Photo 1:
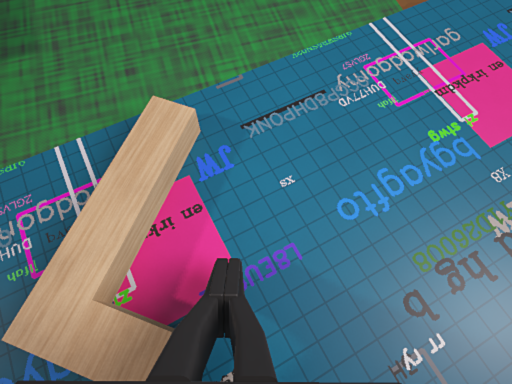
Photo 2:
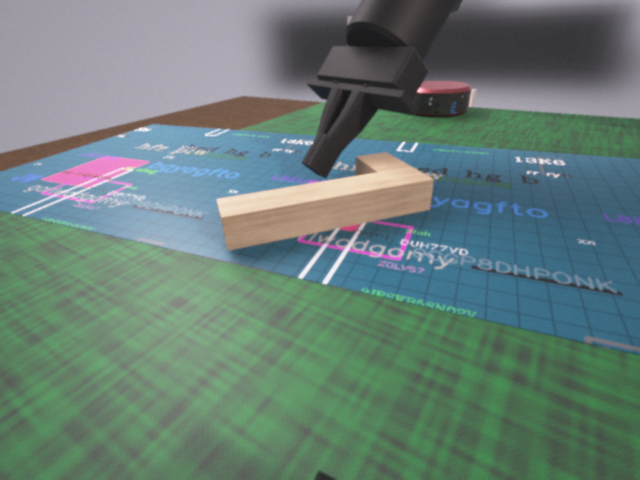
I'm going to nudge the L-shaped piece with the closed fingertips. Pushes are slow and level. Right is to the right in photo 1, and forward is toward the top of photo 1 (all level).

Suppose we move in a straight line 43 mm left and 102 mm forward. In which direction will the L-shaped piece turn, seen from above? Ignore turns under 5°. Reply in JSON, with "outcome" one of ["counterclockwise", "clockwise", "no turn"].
{"outcome": "counterclockwise"}

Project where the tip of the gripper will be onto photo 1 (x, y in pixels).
(165, 106)

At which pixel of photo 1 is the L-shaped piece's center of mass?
(122, 239)

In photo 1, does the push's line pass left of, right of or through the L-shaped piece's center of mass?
Right of it
